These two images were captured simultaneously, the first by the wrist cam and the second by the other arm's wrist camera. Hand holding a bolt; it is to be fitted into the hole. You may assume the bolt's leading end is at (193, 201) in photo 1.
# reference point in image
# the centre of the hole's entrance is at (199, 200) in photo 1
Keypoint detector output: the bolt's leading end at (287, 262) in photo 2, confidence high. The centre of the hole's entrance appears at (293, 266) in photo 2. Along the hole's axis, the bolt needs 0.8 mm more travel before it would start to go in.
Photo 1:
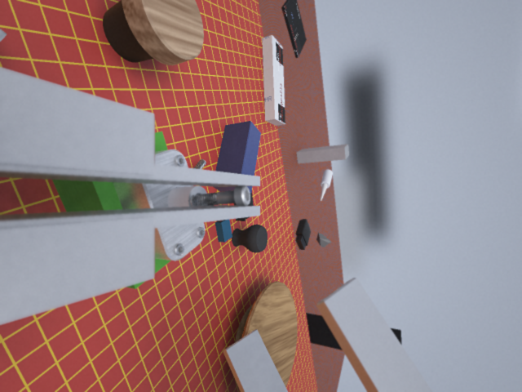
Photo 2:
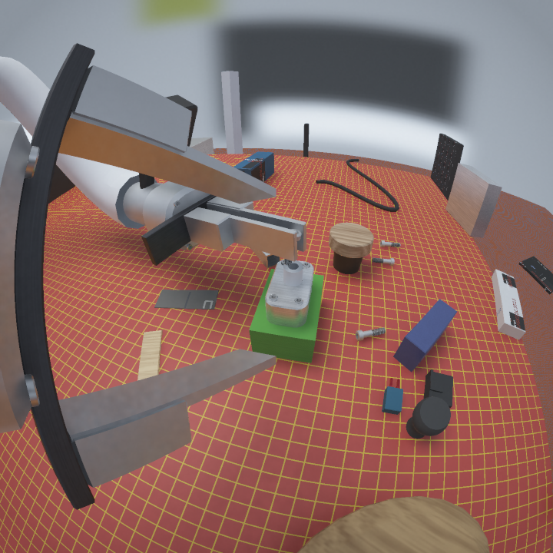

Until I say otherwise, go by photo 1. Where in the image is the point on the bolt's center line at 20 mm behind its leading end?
(240, 196)
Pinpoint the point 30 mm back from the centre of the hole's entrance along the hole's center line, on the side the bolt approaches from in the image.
(264, 199)
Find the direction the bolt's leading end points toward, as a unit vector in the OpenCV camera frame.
[-0.94, 0.10, 0.31]
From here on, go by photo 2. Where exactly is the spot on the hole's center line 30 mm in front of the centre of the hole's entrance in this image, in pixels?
(294, 222)
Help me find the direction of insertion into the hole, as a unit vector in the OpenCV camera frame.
[0.01, 0.76, 0.65]
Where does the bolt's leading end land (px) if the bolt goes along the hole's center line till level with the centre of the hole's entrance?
(287, 263)
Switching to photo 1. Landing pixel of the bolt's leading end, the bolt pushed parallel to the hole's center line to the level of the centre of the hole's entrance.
(191, 201)
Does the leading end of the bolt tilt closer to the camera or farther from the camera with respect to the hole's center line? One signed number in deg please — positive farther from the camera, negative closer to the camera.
-9.4
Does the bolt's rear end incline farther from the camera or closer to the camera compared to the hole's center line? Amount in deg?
Farther, 9.4°
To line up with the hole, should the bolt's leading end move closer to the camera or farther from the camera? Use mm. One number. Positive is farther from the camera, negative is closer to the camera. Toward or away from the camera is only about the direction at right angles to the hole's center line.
+4.2
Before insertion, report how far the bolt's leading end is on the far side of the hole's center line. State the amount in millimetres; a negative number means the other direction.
-4.2
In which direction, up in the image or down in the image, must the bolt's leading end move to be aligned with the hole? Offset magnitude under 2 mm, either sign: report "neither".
neither
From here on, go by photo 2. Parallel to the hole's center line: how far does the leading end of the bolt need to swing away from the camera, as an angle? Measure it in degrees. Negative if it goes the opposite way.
-1.2
